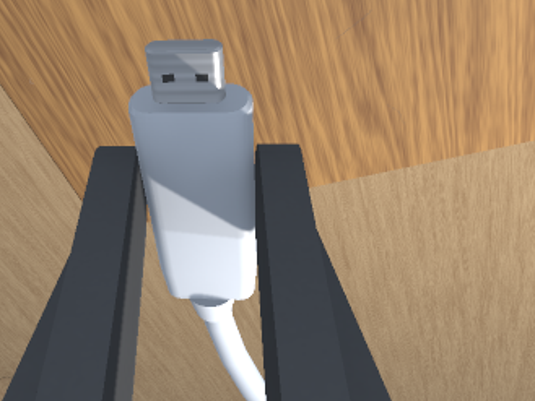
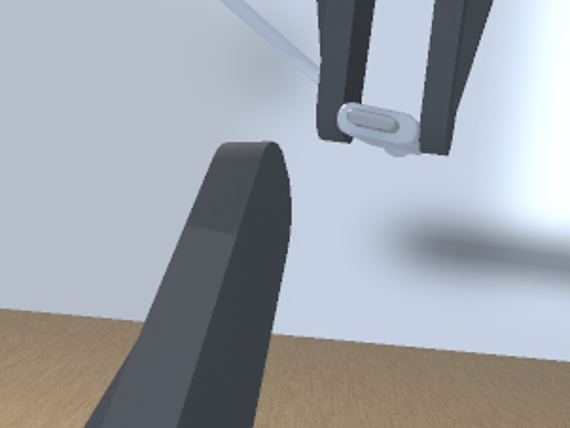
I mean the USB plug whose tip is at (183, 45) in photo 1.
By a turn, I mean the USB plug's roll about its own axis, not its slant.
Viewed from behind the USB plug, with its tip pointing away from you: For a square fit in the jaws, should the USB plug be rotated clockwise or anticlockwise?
clockwise
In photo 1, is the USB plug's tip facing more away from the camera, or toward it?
toward
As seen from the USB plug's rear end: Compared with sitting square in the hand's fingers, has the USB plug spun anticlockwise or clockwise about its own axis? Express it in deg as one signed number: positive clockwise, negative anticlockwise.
-4
